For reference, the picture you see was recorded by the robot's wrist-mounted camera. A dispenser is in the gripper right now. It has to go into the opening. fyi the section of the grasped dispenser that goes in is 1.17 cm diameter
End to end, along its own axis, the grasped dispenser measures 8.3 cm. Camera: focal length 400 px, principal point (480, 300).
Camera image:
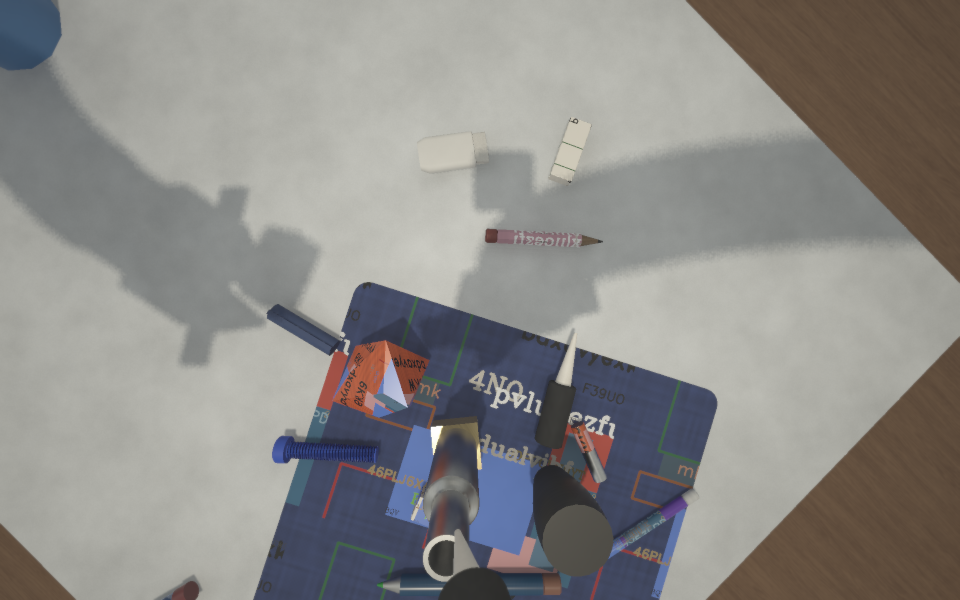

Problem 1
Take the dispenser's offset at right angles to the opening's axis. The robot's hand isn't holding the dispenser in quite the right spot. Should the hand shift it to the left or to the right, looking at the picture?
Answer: It should shift it to the left.
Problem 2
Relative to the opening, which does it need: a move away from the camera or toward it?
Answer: away
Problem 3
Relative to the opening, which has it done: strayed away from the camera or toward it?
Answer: toward
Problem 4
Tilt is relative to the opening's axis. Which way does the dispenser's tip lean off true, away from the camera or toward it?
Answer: Away
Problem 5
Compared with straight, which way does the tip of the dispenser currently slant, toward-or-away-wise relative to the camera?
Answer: Away from the camera
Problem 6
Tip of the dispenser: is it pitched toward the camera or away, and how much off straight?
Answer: Away, 3.1°
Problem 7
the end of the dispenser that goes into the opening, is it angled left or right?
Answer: left
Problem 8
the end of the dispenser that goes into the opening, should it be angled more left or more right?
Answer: right
